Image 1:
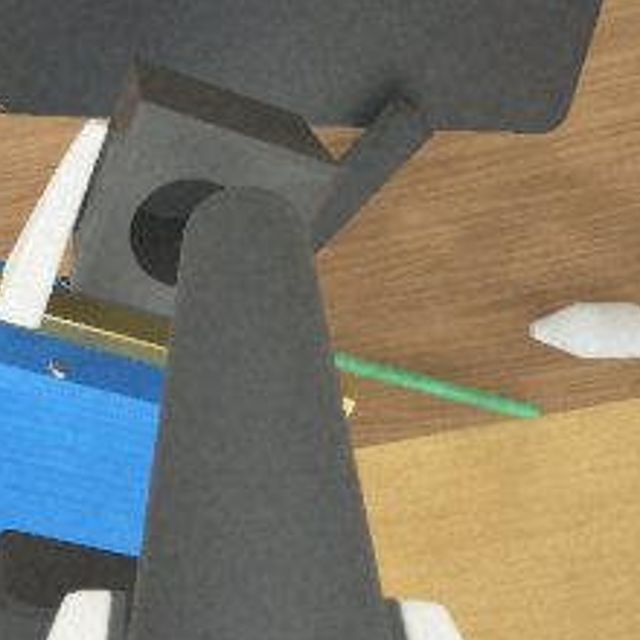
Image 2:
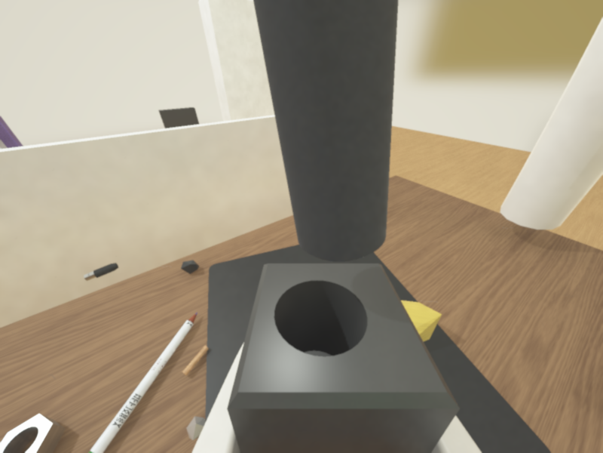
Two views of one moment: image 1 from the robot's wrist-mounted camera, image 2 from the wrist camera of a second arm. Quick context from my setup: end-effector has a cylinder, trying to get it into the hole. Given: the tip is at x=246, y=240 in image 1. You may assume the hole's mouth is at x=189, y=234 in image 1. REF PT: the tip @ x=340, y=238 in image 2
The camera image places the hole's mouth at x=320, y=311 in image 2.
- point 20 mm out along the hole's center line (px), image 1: x=201, y=280
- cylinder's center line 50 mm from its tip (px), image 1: x=251, y=403
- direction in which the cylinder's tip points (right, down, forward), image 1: [0.07, -0.35, 0.93]
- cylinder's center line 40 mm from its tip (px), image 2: x=328, y=61
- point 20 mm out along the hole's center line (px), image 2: x=323, y=250
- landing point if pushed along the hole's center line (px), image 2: x=335, y=287
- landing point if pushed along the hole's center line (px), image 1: x=231, y=203
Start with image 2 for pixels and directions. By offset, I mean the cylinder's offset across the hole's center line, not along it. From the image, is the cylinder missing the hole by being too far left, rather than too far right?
No
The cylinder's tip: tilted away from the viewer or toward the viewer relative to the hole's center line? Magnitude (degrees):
away, 3.9°
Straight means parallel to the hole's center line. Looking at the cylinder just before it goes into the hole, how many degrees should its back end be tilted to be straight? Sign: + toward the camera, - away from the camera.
-3.9°
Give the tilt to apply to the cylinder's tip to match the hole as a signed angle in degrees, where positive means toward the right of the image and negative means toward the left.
-7.9°
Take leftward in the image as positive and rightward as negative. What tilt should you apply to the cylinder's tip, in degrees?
7.9°
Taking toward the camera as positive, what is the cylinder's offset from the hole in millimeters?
-10.2 mm
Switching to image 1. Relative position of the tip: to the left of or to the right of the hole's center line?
right
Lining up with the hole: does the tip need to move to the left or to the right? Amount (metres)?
left, 0.0102 m
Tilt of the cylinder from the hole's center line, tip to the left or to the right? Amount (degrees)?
right, 8.2°
